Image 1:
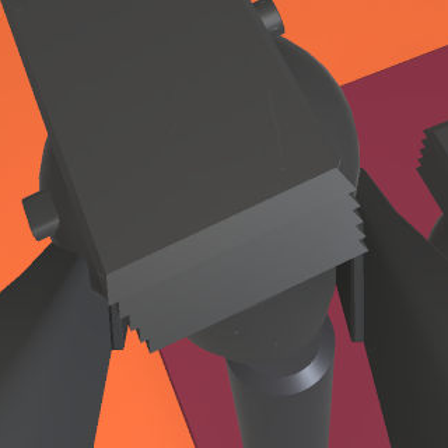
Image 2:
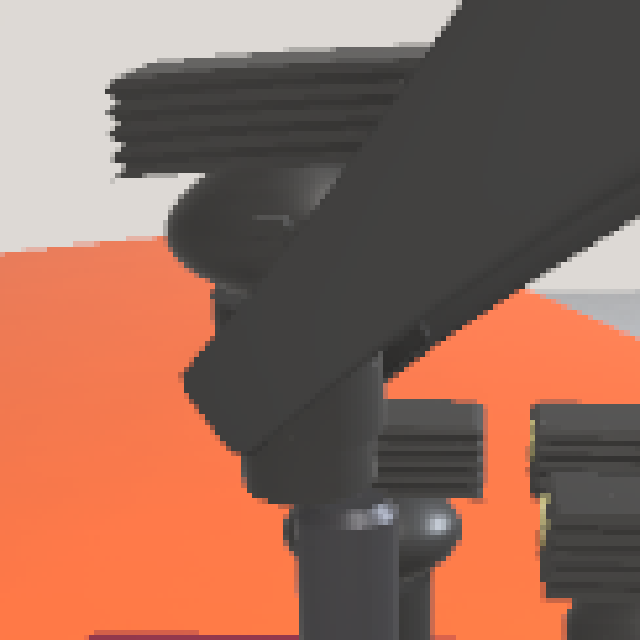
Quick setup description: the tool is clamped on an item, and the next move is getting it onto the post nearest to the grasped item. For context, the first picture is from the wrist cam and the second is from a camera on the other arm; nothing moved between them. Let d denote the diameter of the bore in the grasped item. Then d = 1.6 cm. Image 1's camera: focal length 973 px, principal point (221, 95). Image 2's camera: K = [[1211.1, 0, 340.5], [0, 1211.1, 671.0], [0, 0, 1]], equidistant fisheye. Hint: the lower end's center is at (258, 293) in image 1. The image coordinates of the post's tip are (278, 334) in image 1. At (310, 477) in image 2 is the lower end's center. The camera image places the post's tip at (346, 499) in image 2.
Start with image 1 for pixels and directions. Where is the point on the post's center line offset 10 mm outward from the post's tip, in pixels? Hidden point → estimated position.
(276, 306)
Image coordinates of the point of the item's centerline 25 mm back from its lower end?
(221, 214)
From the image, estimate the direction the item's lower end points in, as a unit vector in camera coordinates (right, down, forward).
[0.20, 0.52, 0.83]
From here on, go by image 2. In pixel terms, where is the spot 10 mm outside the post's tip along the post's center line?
(344, 432)
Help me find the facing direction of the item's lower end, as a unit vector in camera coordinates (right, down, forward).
[0.06, 0.82, 0.57]
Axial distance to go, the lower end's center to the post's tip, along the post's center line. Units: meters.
0.003 m
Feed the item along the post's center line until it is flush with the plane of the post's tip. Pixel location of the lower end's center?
(310, 500)
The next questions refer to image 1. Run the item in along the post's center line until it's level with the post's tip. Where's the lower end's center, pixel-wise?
(259, 303)
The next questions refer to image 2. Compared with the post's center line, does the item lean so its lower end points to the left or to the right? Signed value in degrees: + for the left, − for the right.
-2
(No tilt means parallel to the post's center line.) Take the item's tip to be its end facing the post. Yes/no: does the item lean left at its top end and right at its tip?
yes
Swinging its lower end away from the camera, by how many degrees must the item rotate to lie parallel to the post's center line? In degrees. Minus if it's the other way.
-7
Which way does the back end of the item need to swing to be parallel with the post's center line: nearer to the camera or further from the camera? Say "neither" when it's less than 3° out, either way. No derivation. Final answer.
further
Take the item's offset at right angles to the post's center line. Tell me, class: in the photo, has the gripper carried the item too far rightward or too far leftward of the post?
It has carried it too far leftward.
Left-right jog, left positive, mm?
-5 mm
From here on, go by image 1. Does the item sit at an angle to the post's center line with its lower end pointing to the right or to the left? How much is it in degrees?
7° right
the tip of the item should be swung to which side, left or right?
left
